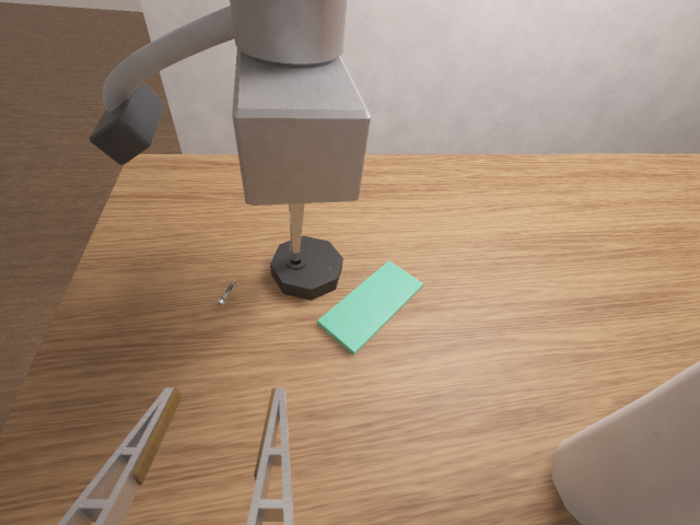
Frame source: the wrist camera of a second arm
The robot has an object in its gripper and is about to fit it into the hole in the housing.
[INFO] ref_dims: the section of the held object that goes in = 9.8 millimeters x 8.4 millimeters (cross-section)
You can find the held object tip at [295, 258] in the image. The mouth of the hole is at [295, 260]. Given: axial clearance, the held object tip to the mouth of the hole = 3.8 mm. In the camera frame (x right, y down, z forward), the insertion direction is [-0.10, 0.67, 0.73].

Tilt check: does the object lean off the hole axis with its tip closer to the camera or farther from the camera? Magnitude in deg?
Can't tell exactly from this view: somewhere between 15.0° closer and 22.0° farther. I'd look again from closer, or from another side.
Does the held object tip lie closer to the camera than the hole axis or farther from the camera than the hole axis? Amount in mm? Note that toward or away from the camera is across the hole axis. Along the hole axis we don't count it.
closer, 0.1 mm
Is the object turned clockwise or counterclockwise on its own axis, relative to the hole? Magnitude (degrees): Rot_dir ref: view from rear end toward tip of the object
Hard to tell from this view: somewhere between 9.0° clockwise and 25.0° counterclockwise. I'd look again from closer, or from another side.
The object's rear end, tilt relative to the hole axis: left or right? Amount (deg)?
Unclear from this view: probably between 12.0° left and 23.0° right. I'd look again from closer, or from another side.
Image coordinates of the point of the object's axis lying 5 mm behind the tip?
[295, 254]
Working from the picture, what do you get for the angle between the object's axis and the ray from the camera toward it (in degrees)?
43.3°
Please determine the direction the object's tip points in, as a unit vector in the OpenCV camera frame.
[-0.09, 0.67, 0.73]
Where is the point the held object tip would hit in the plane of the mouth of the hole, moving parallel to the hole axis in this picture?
[295, 260]
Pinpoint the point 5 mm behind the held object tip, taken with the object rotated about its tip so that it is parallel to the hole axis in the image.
[295, 254]
